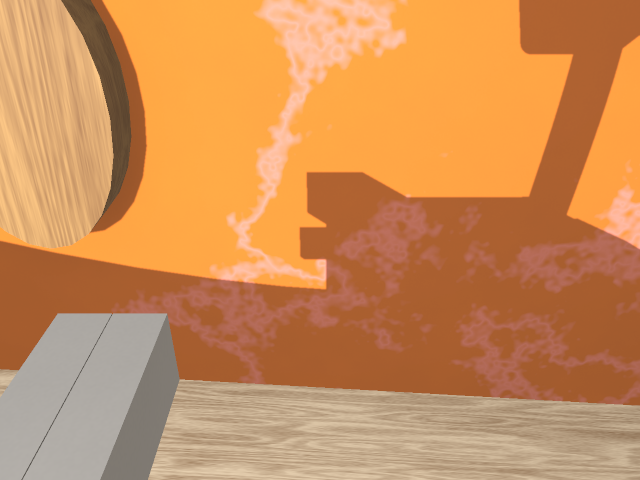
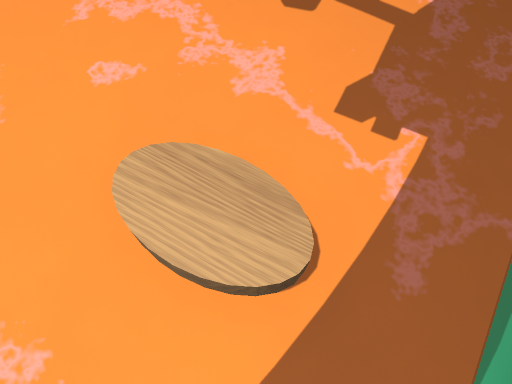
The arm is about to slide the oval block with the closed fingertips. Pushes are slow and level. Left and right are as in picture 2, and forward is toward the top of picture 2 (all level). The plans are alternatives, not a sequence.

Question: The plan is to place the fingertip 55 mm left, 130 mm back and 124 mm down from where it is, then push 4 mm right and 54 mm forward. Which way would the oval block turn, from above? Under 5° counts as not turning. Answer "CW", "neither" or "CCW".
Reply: neither

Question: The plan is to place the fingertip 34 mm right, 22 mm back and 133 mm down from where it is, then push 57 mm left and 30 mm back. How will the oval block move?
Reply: It slides along with almost no turn.

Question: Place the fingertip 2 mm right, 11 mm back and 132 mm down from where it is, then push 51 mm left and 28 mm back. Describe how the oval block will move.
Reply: It slides, and turns counterclockwise by about 20° (seen from above).

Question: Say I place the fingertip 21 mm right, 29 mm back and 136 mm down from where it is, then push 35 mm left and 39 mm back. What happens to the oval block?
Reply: It slides, and turns clockwise by about 20° (seen from above).

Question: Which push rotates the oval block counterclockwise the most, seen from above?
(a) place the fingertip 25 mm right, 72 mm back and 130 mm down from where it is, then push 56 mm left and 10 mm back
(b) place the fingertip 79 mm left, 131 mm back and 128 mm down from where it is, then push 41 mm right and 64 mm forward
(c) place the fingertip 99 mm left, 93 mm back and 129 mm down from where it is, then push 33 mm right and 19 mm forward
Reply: (b)

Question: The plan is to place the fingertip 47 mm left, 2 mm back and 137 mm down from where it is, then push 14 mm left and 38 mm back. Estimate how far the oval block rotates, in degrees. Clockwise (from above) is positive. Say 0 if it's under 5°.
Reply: -16
